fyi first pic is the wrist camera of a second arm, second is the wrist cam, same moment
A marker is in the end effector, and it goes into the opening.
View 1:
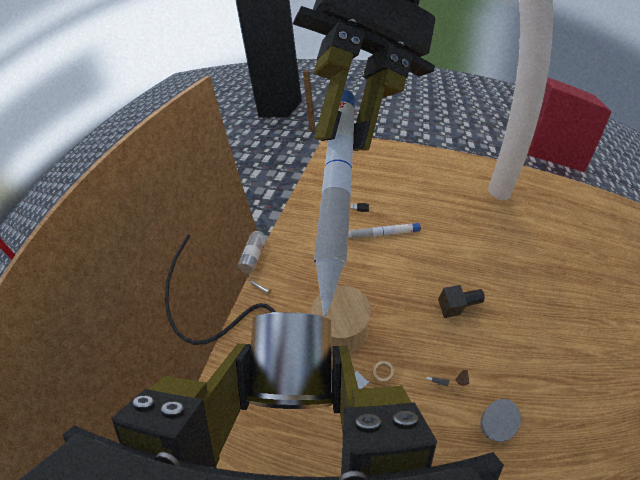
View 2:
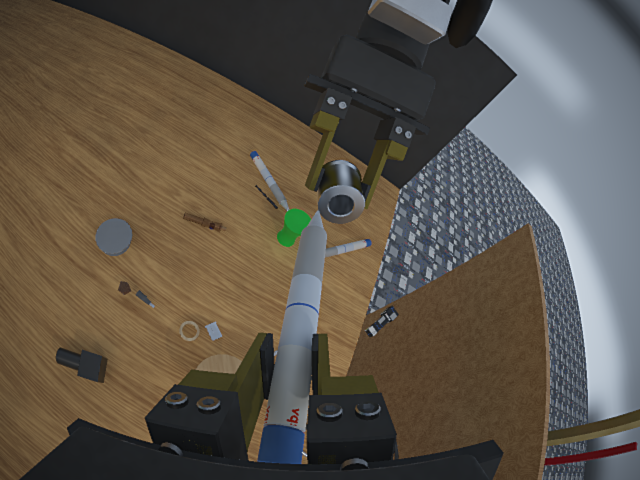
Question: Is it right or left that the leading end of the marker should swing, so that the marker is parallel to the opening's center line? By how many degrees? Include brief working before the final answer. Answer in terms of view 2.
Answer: Leading end at (318, 211)
50 mm back along its center line: (309, 266)
If it were straight, that would be at (318, 269)
The difference has a component of 8.6 px left
At about 1.9 px/mm, that's 8.6 / 1.9 = 4.5 mm
Its tail end leans asin(4.5 / 50) = 5° that way, so its leading end points right
Final answer: Left, 5°
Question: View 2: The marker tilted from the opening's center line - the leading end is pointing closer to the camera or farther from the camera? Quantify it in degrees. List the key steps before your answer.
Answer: Leading end at (318, 211)
50 mm back along its center line: (309, 266)
If it were straight, that would be at (318, 269)
The difference has a component of 2.7 px closer to the camera
At about 1.27 px/mm, that's 2.7 / 1.27 = 2.1 mm
Its tail end leans asin(2.1 / 50) = 2° that way, so its leading end points farther from the camera
Final answer: Farther, 2°
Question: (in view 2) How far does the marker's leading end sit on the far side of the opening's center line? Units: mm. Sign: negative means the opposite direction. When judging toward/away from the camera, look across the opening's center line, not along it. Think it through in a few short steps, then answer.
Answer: View 2: leading end at (318, 211), opening at (341, 205)
View 1: leading end at (324, 315), opening at (291, 320)
Let g be the gap along the axis, d the offset away from view 2's camera, and s the offset to the right in view 2
s ≈ -15.4 mm
In view 2 it looks 2.1 mm out along the axis: 0.59 g + 0.8 d + 0.05 s = 2.1
In view 1 it looks 2.5 mm out along the axis: 0.98 g - 0.17 d + 0.06 s = 2.5
Solving: g = 3.6 mm, d = 0.9 mm
Final answer: +0.9
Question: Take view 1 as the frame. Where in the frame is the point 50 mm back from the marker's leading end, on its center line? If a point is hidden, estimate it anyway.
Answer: (334, 215)
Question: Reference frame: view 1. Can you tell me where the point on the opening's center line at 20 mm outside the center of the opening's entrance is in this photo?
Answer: (293, 274)
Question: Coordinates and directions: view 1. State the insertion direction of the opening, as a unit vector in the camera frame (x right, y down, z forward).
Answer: [0.00, 0.90, -0.44]
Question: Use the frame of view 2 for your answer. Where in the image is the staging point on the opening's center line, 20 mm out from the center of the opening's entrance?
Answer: (343, 225)
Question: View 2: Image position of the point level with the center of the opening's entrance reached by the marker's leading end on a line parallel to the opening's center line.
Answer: (318, 208)
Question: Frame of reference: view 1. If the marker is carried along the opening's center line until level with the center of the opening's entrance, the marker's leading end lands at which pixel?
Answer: (324, 323)
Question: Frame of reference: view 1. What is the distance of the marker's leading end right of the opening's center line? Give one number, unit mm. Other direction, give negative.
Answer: +13.8
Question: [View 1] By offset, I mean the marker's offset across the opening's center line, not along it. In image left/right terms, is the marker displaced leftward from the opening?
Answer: No
